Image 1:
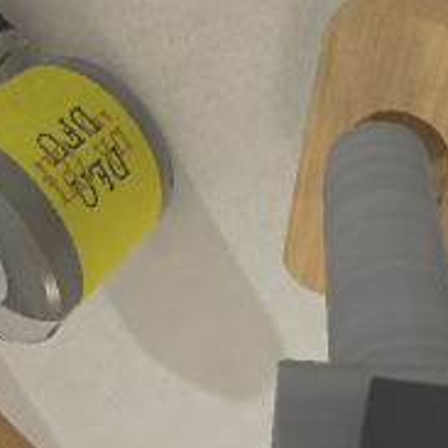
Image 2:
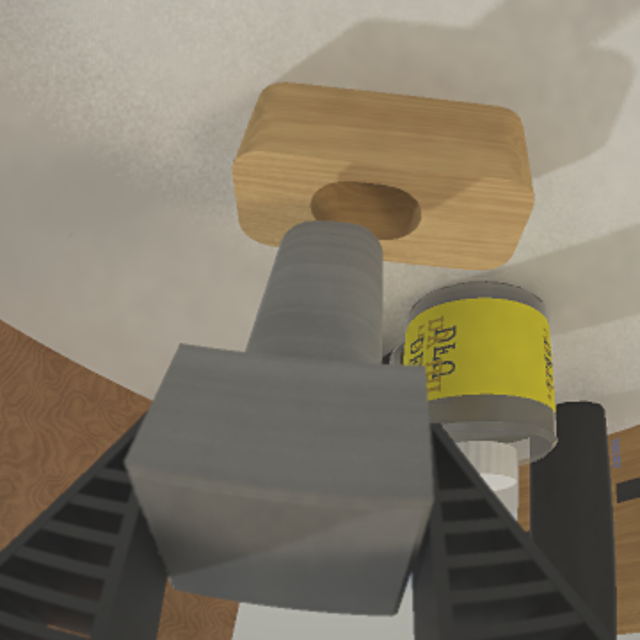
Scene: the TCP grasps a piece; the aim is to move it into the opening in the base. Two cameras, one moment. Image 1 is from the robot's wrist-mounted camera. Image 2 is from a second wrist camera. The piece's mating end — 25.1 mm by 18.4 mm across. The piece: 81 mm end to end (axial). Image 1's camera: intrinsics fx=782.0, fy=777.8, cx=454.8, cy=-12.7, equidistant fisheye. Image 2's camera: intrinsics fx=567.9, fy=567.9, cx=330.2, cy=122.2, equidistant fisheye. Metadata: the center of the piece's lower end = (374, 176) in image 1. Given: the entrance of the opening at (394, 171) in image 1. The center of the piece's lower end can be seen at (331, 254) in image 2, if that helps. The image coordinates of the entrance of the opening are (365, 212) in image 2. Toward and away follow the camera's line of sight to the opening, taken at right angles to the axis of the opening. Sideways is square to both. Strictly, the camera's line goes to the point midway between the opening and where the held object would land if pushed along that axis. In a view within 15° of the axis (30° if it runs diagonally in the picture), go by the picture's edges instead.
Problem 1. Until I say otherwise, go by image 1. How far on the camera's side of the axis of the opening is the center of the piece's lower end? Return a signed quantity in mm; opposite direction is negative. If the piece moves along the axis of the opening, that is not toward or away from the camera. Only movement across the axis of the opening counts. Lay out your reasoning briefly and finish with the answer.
Image 1: leading end at (374, 176), opening at (394, 171)
Image 2: leading end at (331, 254), opening at (365, 212)
Let g be the gap along the axis, d the offset away from image 1's camera, and s the offset to the right in image 1
s ≈ -3.0 mm
In image 1 it looks 2.6 mm out along the axis: 0.59 g + 0.81 d + 0.01 s = 2.6
In image 2 it looks -6.9 mm across the axis (right is positive): 0.98 d + 0.19 s = -6.9
Solving: g = 13.3 mm, d = -6.5 mm
So: 6.5
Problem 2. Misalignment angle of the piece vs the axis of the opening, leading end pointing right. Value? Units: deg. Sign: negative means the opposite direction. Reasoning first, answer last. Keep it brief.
Leading end at (374, 176)
30 mm back along its center line: (388, 297)
If it were straight, that would be at (316, 276)
The difference has a component of 73.8 px right
At about 6.55 px/mm, that's 73.8 / 6.55 = 11.3 mm
Its rear end leans asin(11.3 / 30) = 22° that way, so its leading end points left
So: -22
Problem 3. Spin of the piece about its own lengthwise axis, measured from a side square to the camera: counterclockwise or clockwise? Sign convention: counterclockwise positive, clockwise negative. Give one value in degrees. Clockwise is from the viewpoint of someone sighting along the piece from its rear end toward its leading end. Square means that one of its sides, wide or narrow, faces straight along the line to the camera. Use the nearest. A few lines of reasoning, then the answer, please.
Across its leading end, its midline runs from (324, 172) to (423, 180)
Square to the camera, that would run from (324, 181) to (424, 171)
So it's rolled about 13° clockwise
So: -13
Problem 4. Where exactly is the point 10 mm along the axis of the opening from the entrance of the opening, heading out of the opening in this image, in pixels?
(380, 198)
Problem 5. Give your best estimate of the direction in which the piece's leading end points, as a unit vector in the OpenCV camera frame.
[-0.15, -0.43, 0.89]
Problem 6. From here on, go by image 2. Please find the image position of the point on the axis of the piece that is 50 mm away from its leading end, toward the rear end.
(305, 406)
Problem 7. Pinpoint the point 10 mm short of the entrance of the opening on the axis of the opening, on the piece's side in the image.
(361, 243)
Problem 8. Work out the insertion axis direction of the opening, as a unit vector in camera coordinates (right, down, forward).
[0.14, -0.64, 0.75]
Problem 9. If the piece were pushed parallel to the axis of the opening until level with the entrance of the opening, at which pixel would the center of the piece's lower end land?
(338, 213)
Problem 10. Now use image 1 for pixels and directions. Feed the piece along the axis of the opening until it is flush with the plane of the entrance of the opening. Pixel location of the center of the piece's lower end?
(394, 141)
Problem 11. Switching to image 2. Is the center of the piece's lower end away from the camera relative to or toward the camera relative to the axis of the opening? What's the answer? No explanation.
Away
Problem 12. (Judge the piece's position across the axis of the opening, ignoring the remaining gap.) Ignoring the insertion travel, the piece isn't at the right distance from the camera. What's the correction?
Bring it closer to the camera.
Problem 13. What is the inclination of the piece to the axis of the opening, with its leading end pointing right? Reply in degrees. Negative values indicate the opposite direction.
-1
